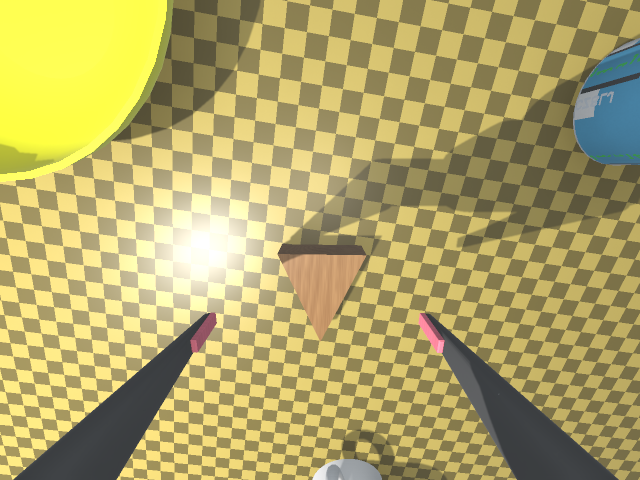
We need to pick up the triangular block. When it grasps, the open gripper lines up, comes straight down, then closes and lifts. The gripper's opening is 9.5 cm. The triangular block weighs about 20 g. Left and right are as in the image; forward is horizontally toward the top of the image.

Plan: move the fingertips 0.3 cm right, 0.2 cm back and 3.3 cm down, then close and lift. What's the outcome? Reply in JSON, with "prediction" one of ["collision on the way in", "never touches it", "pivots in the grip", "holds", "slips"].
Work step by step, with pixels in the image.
Open fingertips: (243, 288) and (403, 289)
Their height above the table: 2.7 cm
Way in: clear.
Between the pads: nothing. They close 0.7 cm short of it.
Answer: {"prediction": "never touches it"}

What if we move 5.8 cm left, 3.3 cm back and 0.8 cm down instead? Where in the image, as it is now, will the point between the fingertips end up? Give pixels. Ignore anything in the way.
(209, 363)

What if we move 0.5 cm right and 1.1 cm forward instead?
(329, 297)

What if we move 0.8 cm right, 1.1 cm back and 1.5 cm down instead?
(333, 319)

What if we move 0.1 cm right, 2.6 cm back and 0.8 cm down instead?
(320, 351)

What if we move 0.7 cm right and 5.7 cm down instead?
(328, 270)

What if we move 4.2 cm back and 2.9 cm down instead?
(318, 351)

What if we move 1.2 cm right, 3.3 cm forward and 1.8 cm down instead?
(341, 239)
